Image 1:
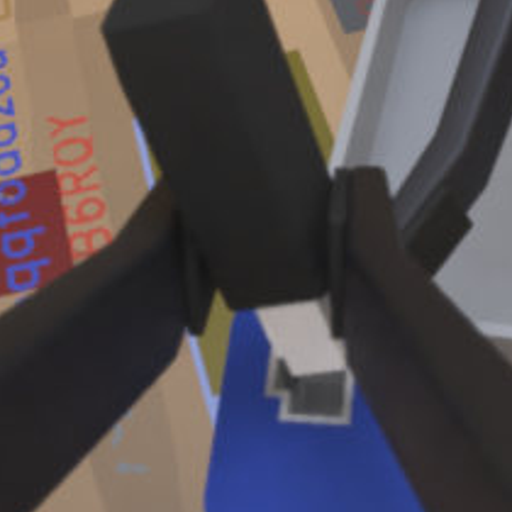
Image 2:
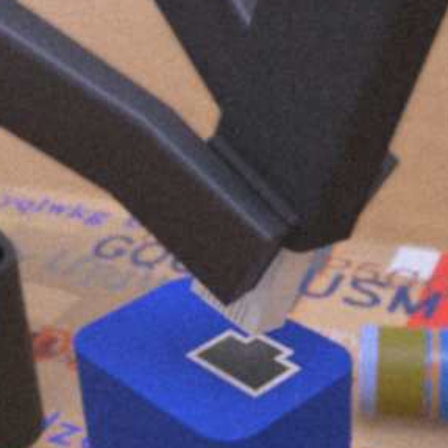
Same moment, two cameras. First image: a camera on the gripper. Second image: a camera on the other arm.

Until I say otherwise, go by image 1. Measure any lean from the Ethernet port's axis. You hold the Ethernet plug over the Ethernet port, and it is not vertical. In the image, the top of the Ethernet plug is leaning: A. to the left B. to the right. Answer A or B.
A
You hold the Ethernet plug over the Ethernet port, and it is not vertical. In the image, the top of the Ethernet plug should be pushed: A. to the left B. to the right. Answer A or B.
B
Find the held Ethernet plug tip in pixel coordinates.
[323, 338]
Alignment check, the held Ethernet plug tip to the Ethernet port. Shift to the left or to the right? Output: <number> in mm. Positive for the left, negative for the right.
1.1
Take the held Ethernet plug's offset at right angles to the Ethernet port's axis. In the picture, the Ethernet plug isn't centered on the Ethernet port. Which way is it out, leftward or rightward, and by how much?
Rightward, 1.1 mm
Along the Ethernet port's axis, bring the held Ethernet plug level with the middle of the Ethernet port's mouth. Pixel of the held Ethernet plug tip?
[327, 372]
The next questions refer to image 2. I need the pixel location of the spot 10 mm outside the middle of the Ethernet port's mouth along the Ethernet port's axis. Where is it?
[239, 301]
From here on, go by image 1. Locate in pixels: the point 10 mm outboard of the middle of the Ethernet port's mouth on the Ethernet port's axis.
[314, 339]
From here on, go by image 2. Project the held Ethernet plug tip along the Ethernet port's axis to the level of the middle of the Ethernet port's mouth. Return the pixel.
[239, 366]
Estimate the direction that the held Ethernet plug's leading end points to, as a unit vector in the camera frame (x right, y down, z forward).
[-0.25, 0.84, 0.49]
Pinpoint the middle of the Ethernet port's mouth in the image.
[242, 362]
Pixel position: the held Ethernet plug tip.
[236, 308]
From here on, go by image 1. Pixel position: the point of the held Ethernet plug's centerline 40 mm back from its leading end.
[212, 79]
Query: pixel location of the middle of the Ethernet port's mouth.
[319, 374]
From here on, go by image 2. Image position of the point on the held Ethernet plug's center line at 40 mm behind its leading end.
[341, 27]
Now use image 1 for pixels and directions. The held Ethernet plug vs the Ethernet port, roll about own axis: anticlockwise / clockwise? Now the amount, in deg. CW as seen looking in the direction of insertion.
Anticlockwise, 3.5°
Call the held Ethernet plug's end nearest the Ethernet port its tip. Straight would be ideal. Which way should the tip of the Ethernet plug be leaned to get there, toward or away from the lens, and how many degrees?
Away from the lens, 16.1°
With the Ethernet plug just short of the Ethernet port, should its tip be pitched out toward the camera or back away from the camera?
Back away from the camera
